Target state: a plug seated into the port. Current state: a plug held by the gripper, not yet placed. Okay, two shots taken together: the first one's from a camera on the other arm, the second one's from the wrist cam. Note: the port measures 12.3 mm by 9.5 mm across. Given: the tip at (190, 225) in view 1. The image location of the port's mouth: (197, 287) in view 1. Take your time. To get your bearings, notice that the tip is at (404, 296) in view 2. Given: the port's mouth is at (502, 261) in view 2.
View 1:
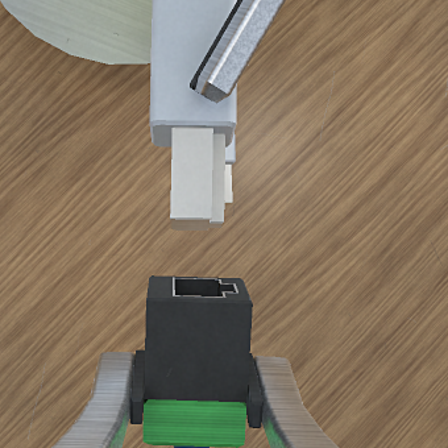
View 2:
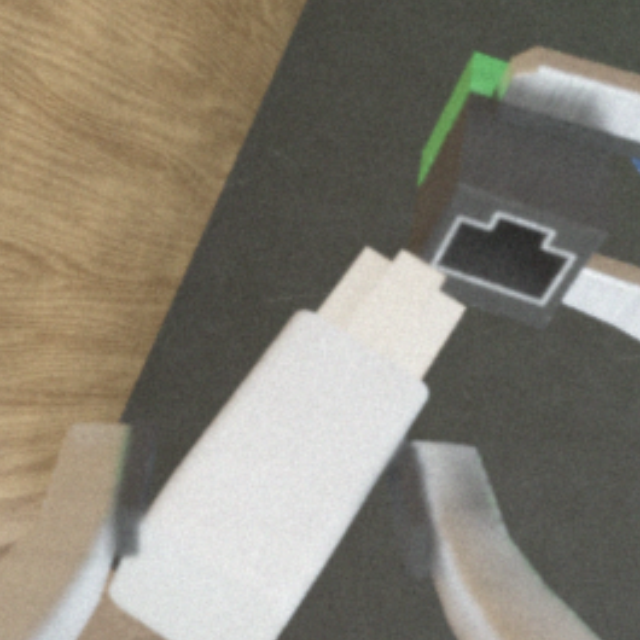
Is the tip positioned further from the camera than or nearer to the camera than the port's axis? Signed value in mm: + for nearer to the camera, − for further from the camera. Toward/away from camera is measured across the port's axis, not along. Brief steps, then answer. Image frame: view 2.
View 2: tip at (404, 296), port at (502, 261)
View 1: tip at (190, 225), port at (197, 287)
Let g be the gap along the axis, d the offset away from view 2's camera, and s the offset to the right in view 2
s ≈ -9.5 mm
In view 2 it looks 4.4 mm out along the axis: 0.69 g + 0.73 d + 0.03 s = 4.4
In view 1 it looks 10.4 mm out along the axis: 0.98 g - 0.07 d - 0.21 s = 10.4
Solving: g = 8.5 mm, d = -1.6 mm
Final answer: 1.6
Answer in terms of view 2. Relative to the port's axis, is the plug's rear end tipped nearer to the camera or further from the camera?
Nearer
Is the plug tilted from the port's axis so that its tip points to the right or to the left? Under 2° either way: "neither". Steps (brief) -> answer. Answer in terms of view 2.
Tip at (404, 296)
30 mm back along its center line: (272, 489)
If it were straight, that would be at (369, 533)
The difference has a component of 100.7 px to the left
At about 11.28 px/mm, that's 100.7 / 11.28 = 8.9 mm
Its rear end leans asin(8.9 / 30) = 17° that way, so its tip points to the right
Final answer: Right
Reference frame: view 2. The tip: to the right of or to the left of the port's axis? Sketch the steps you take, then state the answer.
Tip at (404, 296), port at (502, 261)
Gap along the axis ≈ 8.5 mm
Pushed straight in, it lands at (413, 240)
Its miss has a component of 90.7 px to the left
Scale that way ≈ 9.54 px/mm
Offset = 90.7 / 9.54 = 9.5 mm
Final answer: Left
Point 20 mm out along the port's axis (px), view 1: (203, 159)
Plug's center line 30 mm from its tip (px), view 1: (193, 49)
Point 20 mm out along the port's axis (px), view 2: (489, 402)
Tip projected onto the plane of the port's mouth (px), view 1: (188, 274)
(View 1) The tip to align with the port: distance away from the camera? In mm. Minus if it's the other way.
-9.5
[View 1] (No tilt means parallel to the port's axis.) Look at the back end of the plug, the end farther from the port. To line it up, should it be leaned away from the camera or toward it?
Toward it
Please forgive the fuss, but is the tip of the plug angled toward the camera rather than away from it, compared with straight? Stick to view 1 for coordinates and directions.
Yes
